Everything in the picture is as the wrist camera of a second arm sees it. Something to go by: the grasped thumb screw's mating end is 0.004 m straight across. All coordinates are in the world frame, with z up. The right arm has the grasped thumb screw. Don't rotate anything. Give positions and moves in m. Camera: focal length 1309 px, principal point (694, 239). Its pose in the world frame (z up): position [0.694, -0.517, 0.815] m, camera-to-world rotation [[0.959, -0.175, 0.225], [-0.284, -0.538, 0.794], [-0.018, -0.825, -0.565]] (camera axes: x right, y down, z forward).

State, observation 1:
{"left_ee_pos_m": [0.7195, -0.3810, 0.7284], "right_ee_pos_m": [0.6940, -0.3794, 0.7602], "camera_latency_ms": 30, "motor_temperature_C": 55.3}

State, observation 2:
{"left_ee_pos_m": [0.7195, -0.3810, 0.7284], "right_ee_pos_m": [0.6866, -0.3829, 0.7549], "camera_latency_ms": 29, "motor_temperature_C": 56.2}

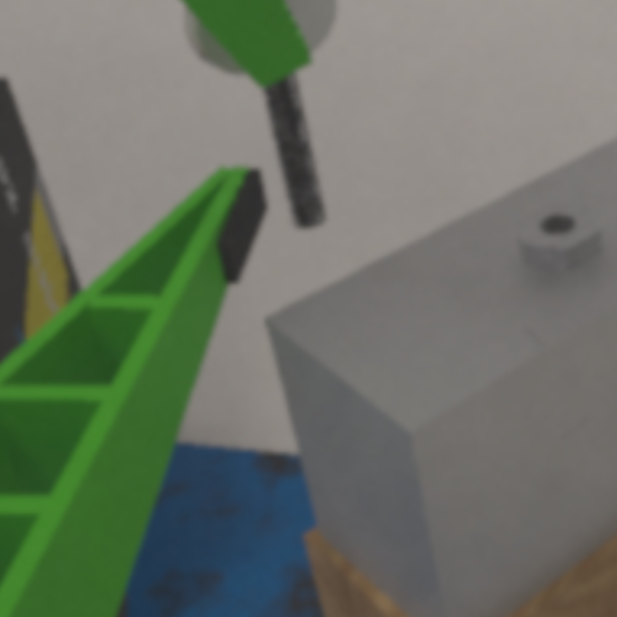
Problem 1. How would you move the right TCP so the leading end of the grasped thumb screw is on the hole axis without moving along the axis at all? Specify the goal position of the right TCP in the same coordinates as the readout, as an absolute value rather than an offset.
[0.7137, -0.3913, 0.7549]

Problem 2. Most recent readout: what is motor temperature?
56.2 C
